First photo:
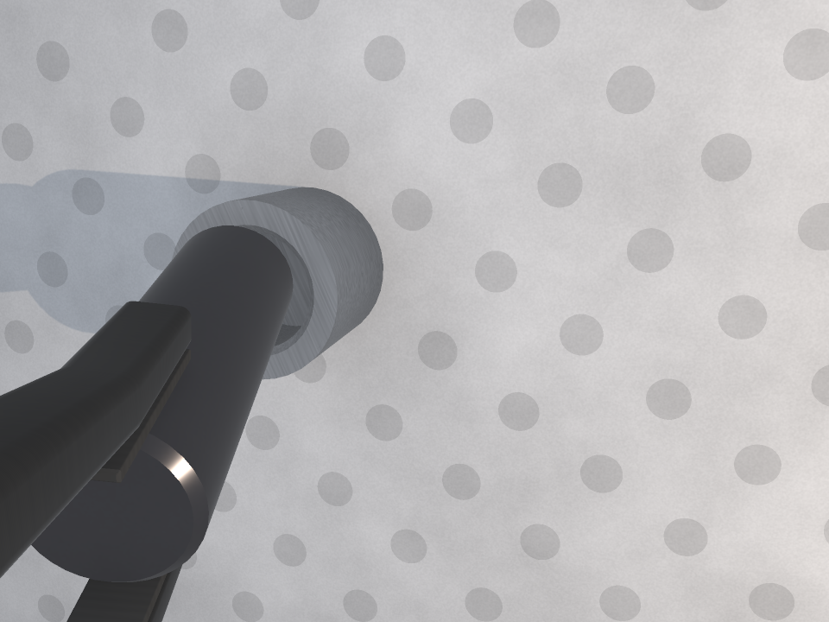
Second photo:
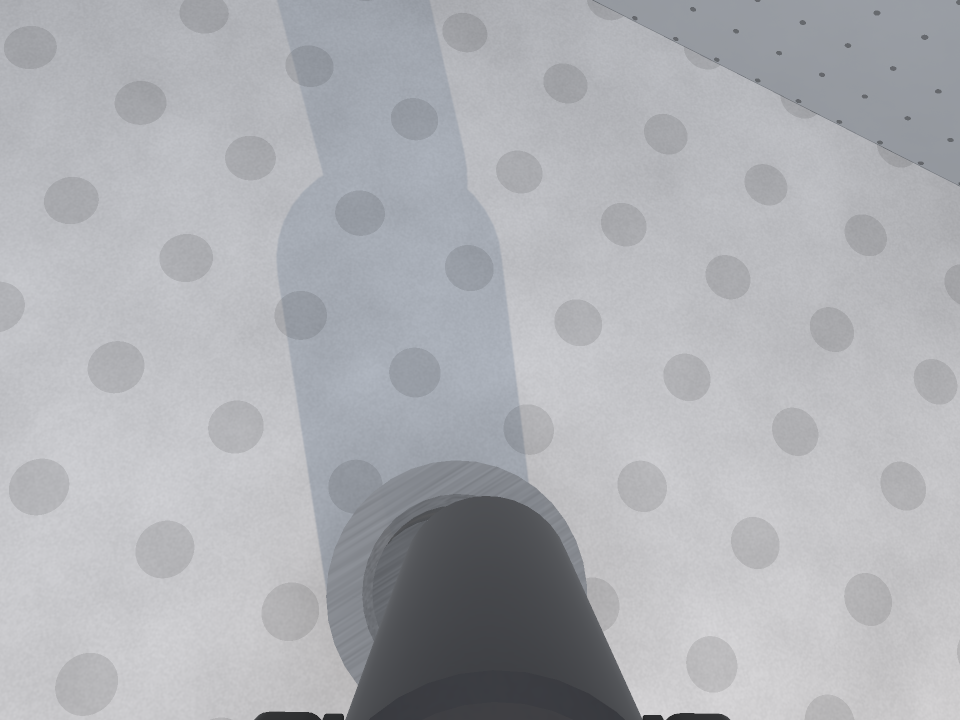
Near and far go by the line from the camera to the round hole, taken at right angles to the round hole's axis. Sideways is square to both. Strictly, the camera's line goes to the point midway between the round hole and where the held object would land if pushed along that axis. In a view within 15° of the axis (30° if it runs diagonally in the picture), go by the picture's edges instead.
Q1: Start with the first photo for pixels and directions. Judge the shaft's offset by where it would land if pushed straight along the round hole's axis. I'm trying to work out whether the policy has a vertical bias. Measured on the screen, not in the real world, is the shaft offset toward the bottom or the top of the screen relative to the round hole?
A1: Top
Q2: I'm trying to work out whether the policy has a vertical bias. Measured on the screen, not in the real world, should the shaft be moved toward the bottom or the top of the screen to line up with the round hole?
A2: Bottom
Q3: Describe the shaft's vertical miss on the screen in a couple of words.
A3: Too far up
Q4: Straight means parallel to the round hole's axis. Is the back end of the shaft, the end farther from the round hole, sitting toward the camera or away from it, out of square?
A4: Toward the camera
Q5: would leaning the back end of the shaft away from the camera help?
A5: yes
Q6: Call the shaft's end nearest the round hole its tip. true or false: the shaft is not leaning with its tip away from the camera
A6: false
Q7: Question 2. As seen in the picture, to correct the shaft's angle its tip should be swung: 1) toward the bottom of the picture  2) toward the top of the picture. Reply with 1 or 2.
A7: 1
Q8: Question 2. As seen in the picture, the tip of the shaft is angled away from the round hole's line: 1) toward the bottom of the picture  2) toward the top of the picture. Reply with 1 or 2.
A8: 2
